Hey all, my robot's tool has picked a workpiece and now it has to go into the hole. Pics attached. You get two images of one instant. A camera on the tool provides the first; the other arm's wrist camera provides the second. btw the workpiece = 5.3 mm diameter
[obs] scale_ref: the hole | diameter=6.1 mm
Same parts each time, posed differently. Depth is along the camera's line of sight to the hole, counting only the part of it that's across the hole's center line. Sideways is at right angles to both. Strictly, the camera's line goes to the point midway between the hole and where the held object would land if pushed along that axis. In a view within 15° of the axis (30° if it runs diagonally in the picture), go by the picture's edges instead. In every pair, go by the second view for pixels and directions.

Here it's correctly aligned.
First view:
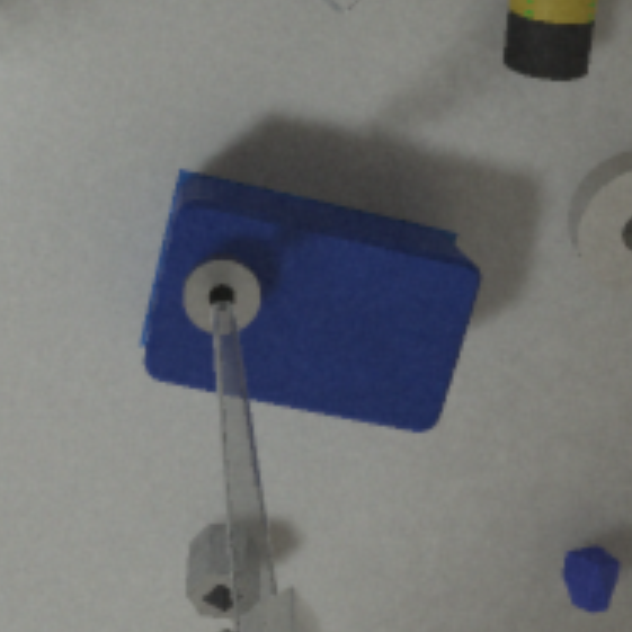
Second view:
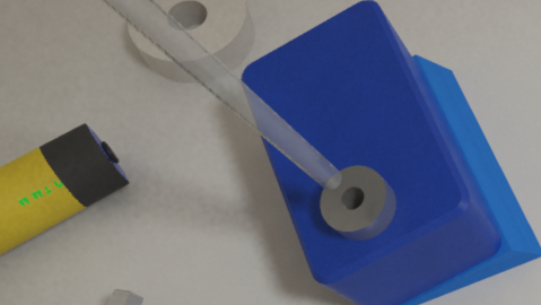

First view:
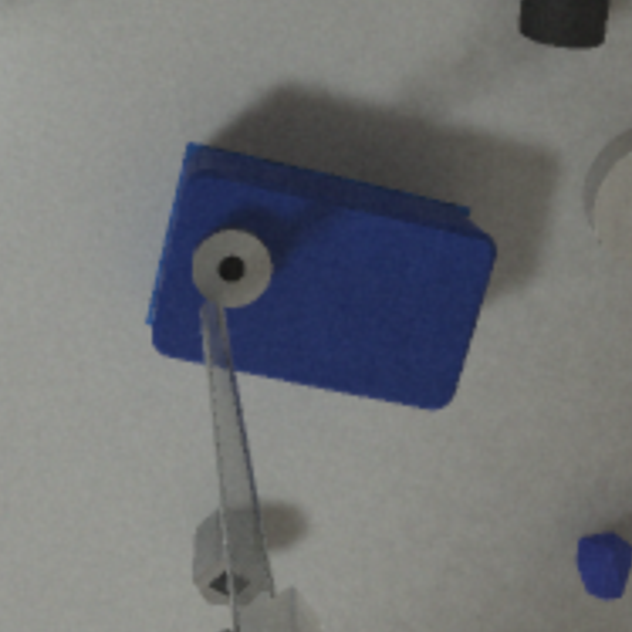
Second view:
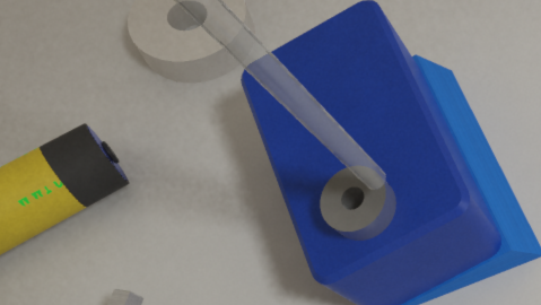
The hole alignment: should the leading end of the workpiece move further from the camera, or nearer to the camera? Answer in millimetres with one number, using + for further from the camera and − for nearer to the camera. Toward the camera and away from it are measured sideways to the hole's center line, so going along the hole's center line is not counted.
5.6
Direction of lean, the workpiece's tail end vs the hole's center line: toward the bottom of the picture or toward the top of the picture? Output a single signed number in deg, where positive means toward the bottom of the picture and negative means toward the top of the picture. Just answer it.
0
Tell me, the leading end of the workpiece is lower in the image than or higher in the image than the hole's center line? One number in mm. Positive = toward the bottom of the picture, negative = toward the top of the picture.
-7.1
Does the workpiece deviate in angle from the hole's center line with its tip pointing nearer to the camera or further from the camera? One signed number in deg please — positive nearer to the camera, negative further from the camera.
1

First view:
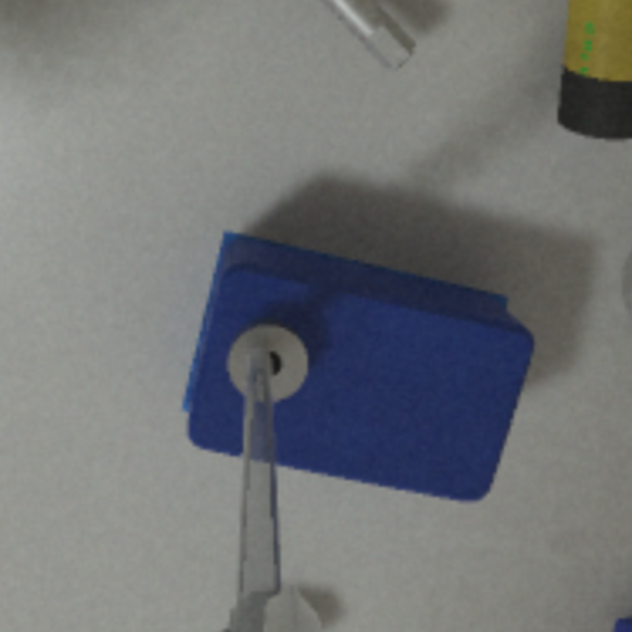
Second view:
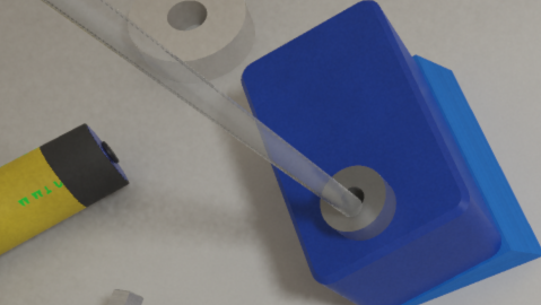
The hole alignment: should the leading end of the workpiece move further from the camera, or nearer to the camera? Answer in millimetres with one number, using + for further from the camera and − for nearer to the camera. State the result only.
1.7
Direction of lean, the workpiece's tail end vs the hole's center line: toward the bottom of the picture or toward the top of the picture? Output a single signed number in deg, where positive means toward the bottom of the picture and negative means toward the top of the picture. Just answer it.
2
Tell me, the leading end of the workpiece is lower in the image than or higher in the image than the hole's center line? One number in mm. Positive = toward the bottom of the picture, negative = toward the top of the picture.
1.7

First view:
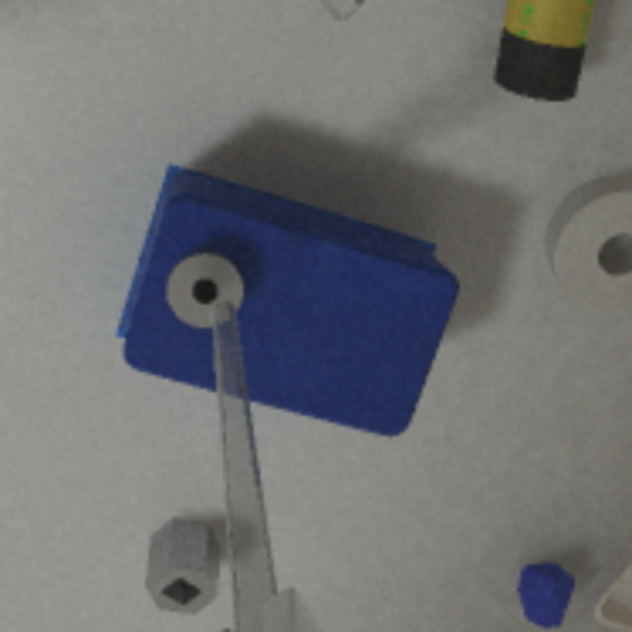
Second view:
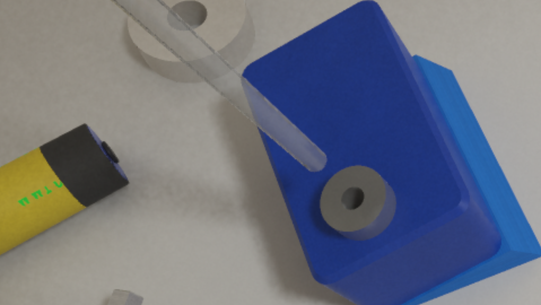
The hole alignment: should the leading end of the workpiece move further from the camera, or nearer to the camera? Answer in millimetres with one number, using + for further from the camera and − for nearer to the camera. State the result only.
-3.4
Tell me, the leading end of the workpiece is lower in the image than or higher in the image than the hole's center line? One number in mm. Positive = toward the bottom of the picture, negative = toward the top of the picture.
-0.8
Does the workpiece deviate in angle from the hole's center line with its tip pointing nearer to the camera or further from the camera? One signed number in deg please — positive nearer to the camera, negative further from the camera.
-1

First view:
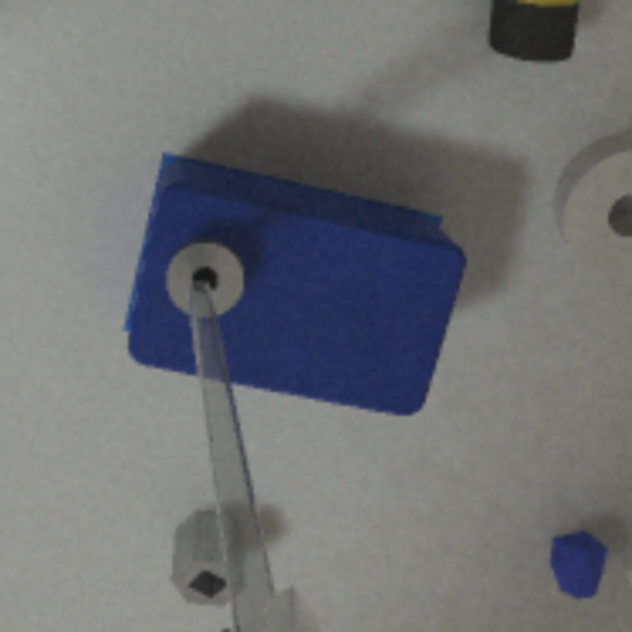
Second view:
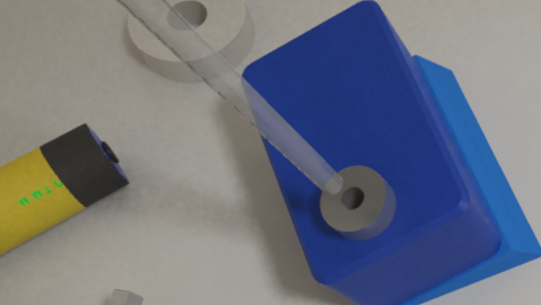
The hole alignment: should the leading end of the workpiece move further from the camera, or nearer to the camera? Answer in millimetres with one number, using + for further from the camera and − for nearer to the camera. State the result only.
1.4
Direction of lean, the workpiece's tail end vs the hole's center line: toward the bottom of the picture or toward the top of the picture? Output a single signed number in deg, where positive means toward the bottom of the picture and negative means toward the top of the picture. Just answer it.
-2
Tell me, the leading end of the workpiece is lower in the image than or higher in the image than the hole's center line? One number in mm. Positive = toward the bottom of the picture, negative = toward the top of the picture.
0.7

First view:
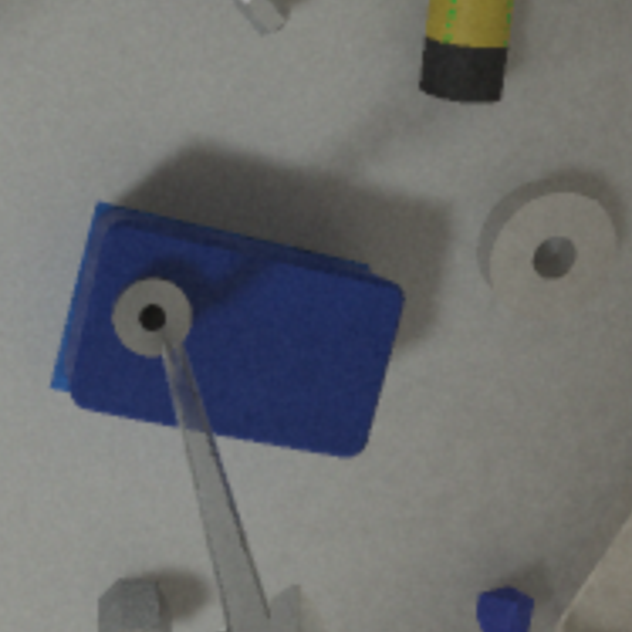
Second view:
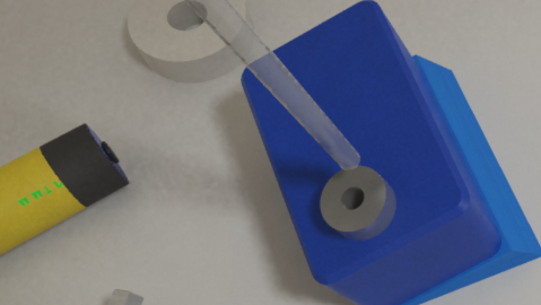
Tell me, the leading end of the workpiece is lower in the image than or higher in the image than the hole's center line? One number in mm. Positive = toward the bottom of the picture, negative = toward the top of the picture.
-6.3
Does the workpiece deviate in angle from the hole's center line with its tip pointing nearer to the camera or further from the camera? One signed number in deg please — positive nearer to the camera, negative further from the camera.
-4
